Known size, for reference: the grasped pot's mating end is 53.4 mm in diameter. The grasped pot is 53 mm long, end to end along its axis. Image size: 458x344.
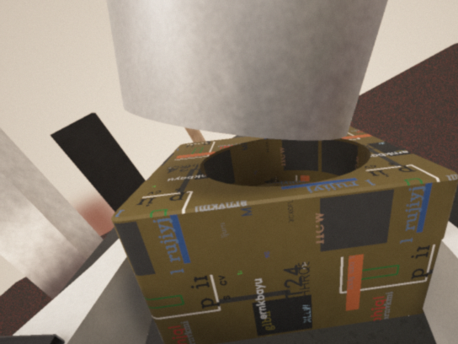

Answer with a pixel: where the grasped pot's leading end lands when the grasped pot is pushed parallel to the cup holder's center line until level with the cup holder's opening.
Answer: [249, 173]
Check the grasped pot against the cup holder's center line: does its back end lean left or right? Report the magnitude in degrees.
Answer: 13 deg right
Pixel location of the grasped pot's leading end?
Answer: [242, 116]
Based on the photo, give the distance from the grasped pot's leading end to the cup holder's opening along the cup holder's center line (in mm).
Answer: 15
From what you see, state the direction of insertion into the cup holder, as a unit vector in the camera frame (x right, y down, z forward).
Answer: [0.09, 0.89, 0.44]
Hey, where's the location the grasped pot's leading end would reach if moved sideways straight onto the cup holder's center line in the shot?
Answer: [279, 106]
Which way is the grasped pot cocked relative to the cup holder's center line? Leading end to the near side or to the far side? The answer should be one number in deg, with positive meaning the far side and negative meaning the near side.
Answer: -1
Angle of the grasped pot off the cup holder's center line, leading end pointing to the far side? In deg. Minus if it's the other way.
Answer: -1
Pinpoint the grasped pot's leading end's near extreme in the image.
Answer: [232, 134]
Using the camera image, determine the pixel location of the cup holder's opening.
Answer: [282, 154]
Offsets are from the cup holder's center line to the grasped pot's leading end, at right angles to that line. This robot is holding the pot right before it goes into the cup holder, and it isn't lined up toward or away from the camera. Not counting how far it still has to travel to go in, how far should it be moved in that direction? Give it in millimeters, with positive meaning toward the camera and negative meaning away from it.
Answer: -16 mm
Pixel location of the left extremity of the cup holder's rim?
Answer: [201, 162]
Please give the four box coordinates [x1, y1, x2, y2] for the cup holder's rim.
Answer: [199, 135, 370, 186]
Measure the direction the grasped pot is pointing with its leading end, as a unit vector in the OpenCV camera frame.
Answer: [-0.13, 0.90, 0.41]
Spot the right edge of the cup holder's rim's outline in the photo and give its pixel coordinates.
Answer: [364, 146]
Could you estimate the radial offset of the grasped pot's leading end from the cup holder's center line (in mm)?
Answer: 19
